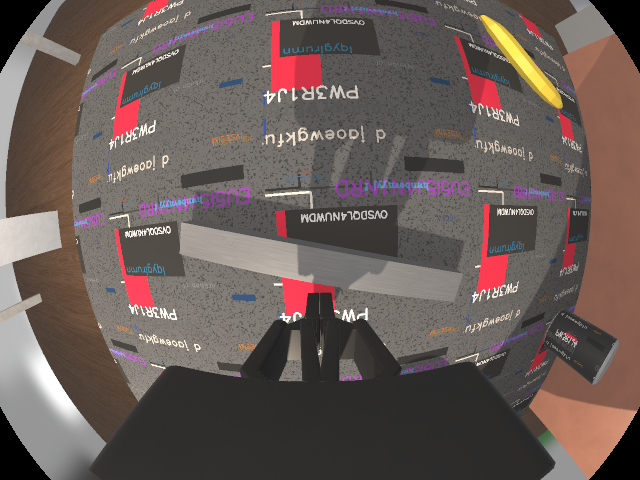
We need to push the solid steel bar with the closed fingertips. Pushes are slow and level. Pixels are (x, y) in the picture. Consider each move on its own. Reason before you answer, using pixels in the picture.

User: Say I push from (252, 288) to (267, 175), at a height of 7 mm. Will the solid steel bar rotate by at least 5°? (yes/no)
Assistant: Center of mass: (324, 263)
Looking along the push, its line passes 50 mm left of the center of mass.
Pushing on the left turns it clockwise.
Answer: yes

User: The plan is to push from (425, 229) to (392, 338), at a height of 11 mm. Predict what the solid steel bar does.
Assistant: Center of mass: (324, 263)
Looking along the push, its line passes 67 mm left of the center of mass.
Pushing on the left turns it clockwise.
Answer: It slides, and turns clockwise by about 35° (seen from above).

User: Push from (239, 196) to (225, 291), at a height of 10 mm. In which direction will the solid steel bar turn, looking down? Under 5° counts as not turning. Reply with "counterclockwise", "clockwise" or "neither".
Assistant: Center of mass: (324, 263)
Looking along the push, its line passes 69 mm right of the center of mass.
Pushing on the right turns it counterclockwise.
Answer: counterclockwise

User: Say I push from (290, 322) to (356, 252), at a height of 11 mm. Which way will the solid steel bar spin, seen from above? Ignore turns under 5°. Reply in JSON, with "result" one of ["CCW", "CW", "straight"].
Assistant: Center of mass: (324, 263)
Looking along the push, its line passes 11 mm right of the center of mass.
Pushing on the right turns it counterclockwise.
Answer: {"result": "CCW"}

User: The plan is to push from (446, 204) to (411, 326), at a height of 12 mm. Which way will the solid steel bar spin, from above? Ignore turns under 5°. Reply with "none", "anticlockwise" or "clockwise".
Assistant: Center of mass: (324, 263)
Looking along the push, its line passes 80 mm left of the center of mass.
Pushing on the left turns it clockwise.
Answer: clockwise
